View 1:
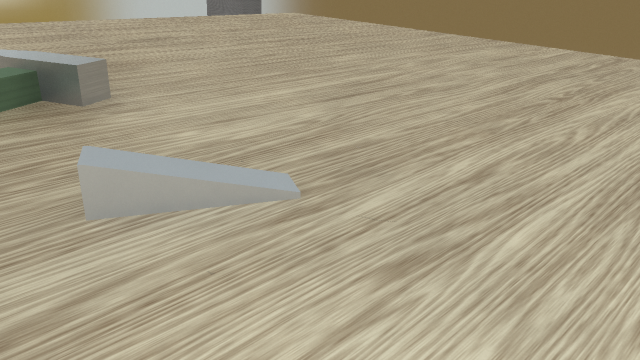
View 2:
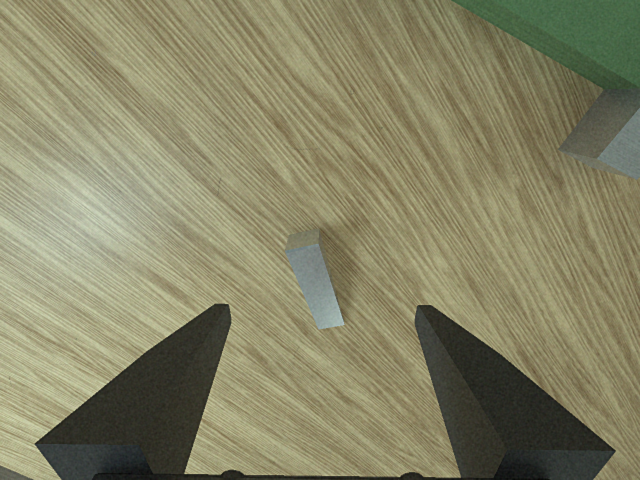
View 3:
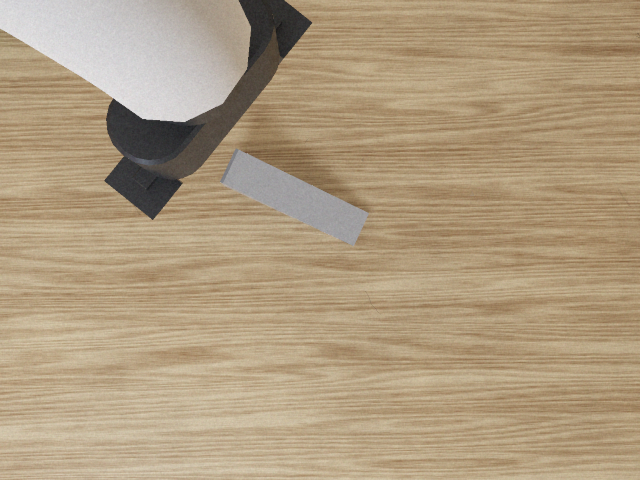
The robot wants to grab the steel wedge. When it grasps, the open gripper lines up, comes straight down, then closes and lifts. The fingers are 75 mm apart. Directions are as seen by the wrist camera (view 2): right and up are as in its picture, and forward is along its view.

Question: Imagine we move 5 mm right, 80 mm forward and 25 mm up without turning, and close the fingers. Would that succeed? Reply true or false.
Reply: true
